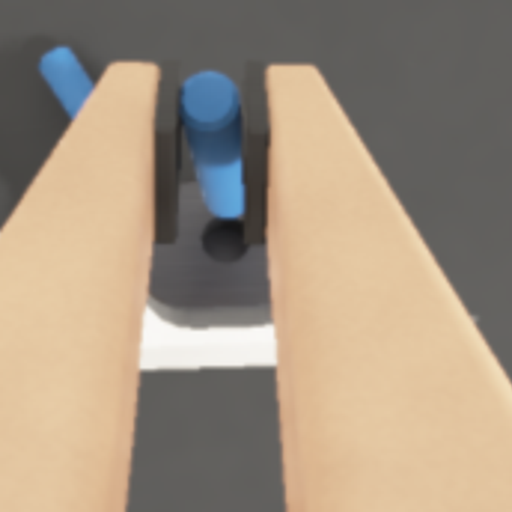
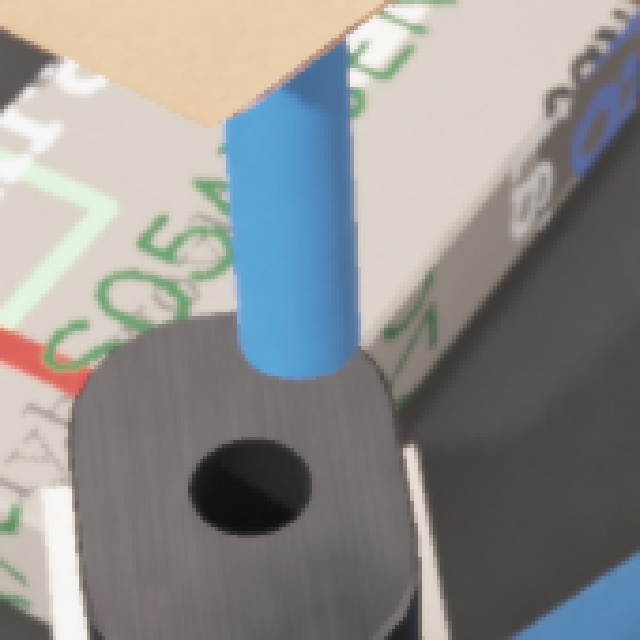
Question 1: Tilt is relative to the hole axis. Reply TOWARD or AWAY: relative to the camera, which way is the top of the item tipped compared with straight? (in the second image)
AWAY
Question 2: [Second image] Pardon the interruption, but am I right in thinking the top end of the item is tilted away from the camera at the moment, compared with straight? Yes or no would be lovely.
Yes
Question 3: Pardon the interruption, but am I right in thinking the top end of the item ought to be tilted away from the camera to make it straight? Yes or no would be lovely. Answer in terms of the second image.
No
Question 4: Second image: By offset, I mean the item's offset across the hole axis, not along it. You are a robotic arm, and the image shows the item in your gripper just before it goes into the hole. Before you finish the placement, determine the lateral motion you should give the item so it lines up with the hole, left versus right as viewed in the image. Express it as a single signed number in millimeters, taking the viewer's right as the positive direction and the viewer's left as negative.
-3.5 mm
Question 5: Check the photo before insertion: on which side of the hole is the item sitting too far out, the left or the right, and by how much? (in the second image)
The right, 3.5 mm
